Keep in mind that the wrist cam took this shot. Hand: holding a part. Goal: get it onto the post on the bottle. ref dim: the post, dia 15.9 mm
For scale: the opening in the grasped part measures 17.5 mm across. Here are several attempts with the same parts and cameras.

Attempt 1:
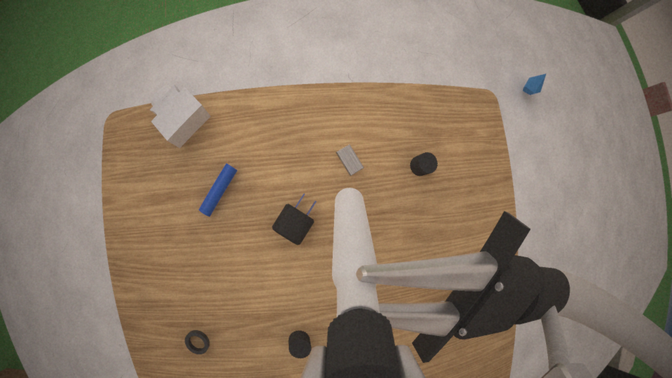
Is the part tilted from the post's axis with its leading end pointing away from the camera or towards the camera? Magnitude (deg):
0 deg
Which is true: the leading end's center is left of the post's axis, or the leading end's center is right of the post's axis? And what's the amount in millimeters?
0.0 mm
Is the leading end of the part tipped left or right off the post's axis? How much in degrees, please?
0 deg
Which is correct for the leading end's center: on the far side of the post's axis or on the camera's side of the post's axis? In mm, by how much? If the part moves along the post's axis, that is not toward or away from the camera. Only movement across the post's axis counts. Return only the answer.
0.0 mm
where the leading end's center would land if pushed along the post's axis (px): x=358, y=321

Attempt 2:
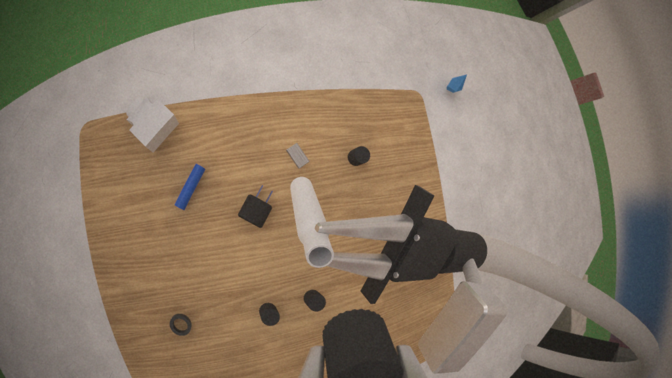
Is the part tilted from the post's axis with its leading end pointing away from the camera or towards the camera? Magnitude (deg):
away, 4 deg
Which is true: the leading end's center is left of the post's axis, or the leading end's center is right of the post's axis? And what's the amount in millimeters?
right, 4.1 mm
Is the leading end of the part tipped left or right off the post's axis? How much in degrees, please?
right, 4 deg
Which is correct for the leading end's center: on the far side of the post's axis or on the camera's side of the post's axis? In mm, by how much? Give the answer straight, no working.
camera's side, 11.6 mm
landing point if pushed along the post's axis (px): x=322, y=237

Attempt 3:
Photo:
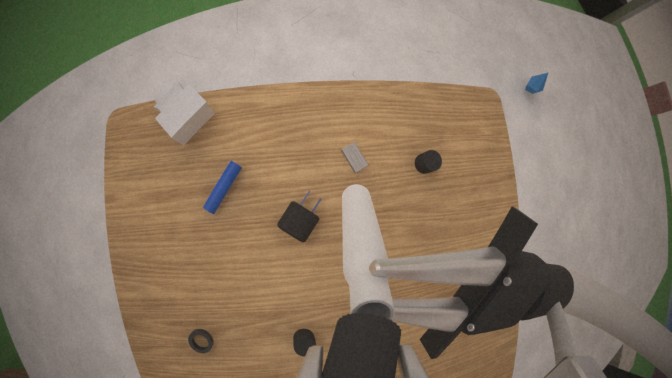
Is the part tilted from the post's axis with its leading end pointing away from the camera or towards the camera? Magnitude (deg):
towards, 14 deg
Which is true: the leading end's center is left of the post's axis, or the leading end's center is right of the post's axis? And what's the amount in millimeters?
left, 2.0 mm
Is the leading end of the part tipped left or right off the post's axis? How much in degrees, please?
right, 15 deg
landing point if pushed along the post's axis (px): x=367, y=315
